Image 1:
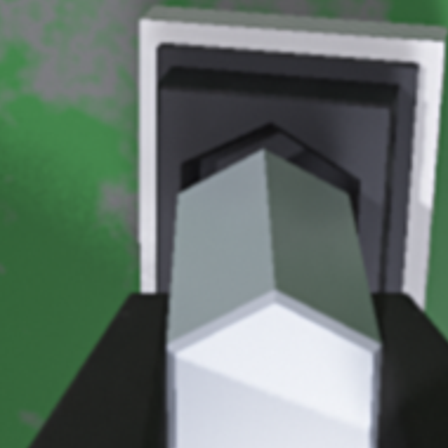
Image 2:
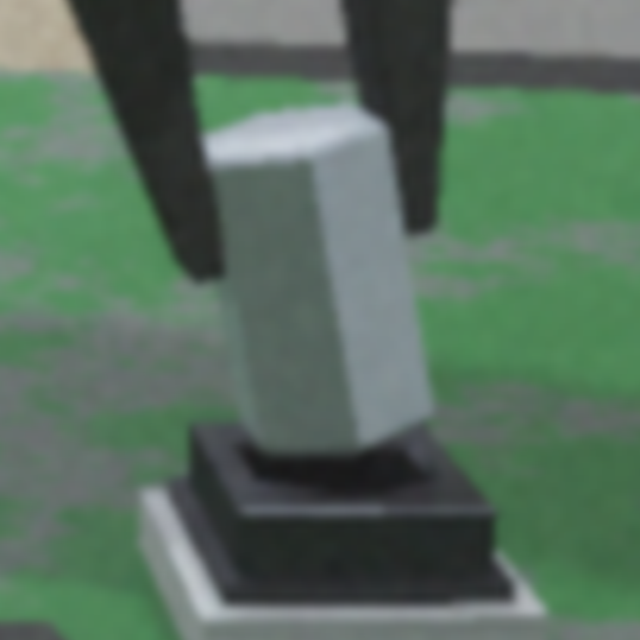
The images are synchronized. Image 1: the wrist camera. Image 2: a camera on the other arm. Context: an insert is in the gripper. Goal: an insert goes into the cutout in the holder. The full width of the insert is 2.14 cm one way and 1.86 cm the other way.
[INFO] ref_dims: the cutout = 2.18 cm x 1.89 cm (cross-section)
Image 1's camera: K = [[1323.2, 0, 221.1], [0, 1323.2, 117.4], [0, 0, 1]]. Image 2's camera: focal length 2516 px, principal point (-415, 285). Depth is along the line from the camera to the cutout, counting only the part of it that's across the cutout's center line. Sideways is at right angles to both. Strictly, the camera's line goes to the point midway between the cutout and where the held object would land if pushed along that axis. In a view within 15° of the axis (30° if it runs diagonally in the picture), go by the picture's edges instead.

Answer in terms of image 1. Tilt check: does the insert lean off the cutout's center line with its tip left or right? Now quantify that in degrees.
12° left

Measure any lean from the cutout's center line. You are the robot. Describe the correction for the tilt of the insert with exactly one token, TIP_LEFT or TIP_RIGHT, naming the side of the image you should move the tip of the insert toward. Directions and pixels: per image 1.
TIP_RIGHT

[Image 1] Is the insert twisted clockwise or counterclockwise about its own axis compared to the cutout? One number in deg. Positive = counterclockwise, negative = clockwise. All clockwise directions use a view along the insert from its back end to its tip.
1
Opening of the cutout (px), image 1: (268, 219)
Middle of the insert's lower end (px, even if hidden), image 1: (262, 235)
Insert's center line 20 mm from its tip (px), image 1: (268, 325)
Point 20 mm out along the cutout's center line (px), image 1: (233, 299)
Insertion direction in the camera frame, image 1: [0.21, -0.33, 0.92]
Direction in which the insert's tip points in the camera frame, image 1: [0.00, -0.35, 0.94]
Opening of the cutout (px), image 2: (335, 460)
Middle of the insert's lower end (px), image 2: (336, 423)
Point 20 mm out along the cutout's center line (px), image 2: (344, 285)
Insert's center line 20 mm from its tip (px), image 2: (305, 251)
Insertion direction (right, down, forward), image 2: [0.03, 0.96, 0.27]
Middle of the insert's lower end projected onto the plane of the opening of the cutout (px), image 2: (334, 460)
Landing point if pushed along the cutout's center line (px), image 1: (269, 220)

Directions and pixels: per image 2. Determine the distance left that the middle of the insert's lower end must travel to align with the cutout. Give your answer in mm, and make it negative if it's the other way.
-0.1
